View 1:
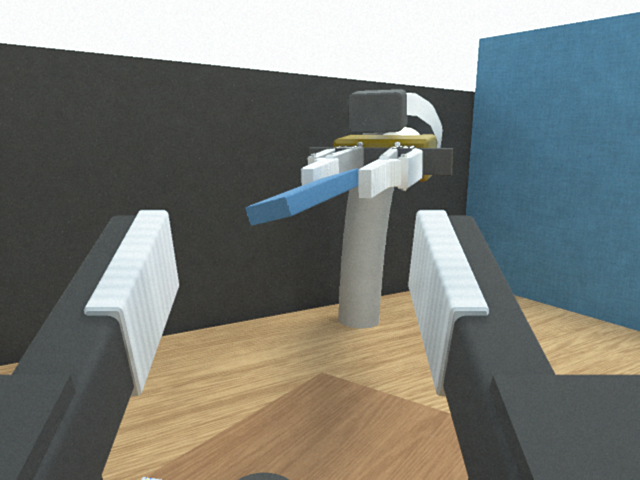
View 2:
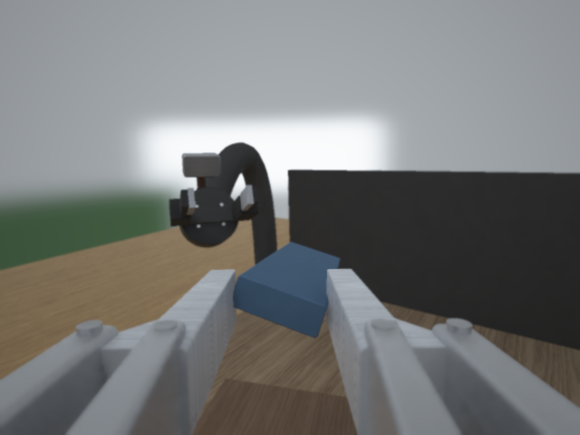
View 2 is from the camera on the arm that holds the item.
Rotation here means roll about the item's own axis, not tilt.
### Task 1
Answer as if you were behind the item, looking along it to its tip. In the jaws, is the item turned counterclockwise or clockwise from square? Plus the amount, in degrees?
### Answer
Clockwise, 17 deg

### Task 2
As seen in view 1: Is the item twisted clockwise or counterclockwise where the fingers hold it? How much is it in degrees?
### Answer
Counterclockwise, 17 deg

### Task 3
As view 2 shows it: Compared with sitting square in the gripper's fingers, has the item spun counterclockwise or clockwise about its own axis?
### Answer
Clockwise
